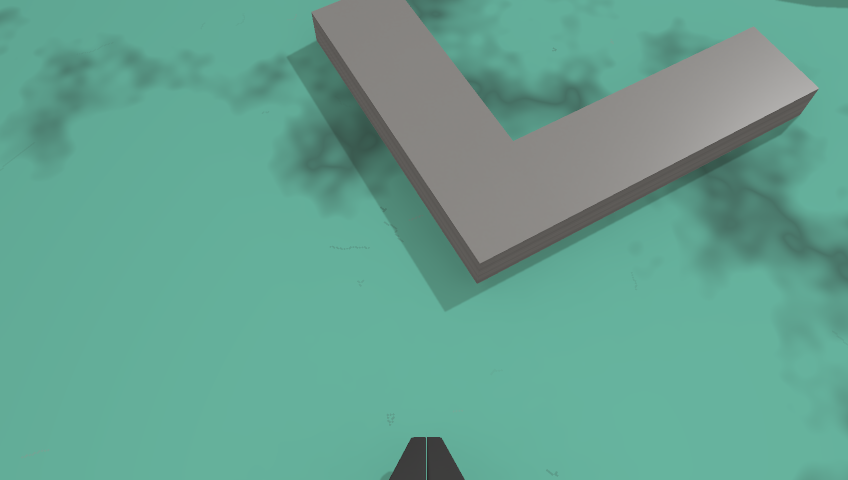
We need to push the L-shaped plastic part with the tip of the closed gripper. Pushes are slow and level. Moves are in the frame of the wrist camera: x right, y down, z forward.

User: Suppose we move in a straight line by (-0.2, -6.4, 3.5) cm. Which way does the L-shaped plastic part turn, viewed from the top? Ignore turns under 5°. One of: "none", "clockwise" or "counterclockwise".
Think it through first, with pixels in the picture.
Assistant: The push goes from (426, 443) to (415, 142).
In the picture, it goes mostly up.
The center of mass is at (537, 122).
The push's line passes left of the center of mass.
Pushing up, left of the center of mass, turns it clockwise.
Answer: clockwise
